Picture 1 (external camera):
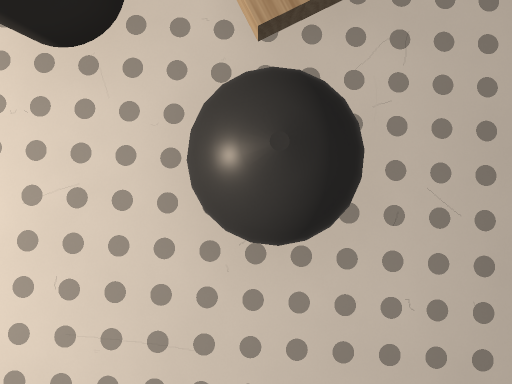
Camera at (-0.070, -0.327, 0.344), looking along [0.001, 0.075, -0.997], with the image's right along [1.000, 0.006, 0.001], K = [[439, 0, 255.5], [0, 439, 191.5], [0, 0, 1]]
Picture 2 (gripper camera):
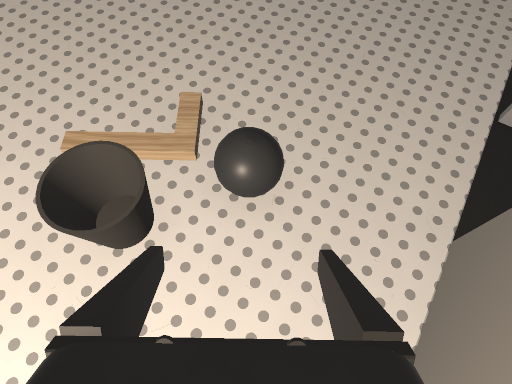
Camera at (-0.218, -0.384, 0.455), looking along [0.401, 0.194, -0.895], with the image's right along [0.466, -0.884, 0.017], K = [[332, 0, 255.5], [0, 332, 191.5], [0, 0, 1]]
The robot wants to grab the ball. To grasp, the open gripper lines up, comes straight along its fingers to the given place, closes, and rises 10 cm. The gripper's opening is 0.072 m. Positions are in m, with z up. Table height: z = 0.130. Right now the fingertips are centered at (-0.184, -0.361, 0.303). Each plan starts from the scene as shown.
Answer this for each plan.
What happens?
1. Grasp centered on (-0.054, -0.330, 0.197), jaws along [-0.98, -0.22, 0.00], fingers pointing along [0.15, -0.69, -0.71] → The fingers miss it, and close on air.
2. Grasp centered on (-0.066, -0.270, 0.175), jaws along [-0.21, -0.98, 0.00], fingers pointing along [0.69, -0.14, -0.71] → A finger hits the ball on the way in.
